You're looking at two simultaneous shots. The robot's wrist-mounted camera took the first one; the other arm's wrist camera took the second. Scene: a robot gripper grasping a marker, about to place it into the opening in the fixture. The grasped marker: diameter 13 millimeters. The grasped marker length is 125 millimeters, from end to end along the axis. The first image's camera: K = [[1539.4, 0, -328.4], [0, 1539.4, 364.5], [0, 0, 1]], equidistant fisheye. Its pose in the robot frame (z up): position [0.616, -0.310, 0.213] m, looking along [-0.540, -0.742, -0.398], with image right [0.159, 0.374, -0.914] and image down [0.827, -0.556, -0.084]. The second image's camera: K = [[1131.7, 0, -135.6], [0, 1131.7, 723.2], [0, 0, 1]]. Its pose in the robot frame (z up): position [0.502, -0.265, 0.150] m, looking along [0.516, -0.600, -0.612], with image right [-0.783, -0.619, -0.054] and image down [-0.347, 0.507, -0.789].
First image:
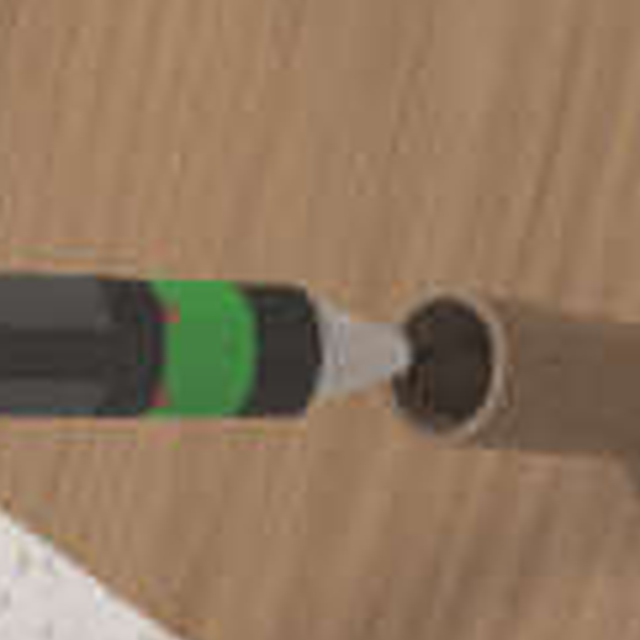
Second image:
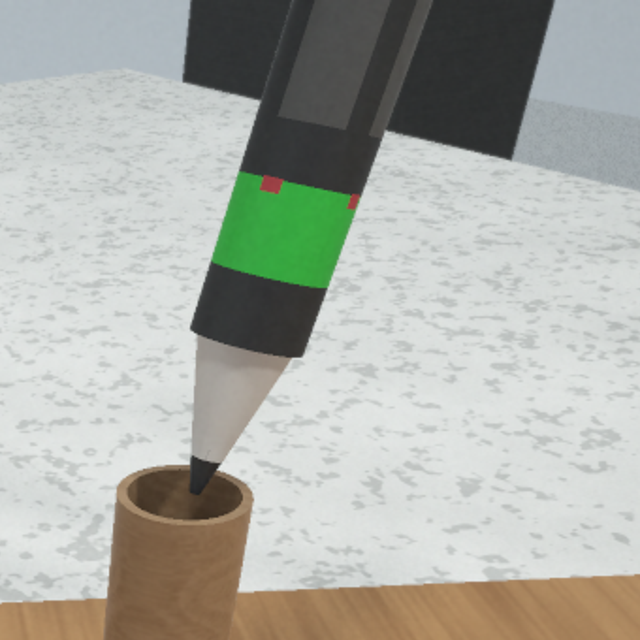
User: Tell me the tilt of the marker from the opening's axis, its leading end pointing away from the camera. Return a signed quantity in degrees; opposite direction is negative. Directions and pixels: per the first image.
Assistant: -15
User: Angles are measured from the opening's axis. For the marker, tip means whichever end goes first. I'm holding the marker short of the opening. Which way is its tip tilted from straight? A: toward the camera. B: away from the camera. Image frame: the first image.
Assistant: A
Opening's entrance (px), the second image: [184, 493]
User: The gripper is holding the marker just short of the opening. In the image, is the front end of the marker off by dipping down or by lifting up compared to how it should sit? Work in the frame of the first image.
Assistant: up
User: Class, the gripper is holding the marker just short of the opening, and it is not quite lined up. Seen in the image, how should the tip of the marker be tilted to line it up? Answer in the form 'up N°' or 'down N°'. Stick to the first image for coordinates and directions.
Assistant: down 5°
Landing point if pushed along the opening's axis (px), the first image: [436, 355]
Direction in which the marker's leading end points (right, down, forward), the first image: [0.99, 0.02, 0.14]
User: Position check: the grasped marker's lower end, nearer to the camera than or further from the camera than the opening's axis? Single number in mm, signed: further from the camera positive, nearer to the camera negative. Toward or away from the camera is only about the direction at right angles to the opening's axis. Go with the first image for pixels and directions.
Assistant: 0.9
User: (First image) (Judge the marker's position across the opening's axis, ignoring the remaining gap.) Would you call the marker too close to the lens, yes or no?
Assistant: No
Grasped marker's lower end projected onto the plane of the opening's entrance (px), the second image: [194, 495]
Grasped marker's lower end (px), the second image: [194, 493]
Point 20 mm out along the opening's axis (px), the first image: [313, 346]
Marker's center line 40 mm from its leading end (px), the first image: [82, 346]
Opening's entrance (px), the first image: [442, 364]
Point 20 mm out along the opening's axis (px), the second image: [205, 329]
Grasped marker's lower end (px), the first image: [434, 355]
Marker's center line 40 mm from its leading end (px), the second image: [318, 126]
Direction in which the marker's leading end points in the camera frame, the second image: [-0.18, 0.86, 0.49]
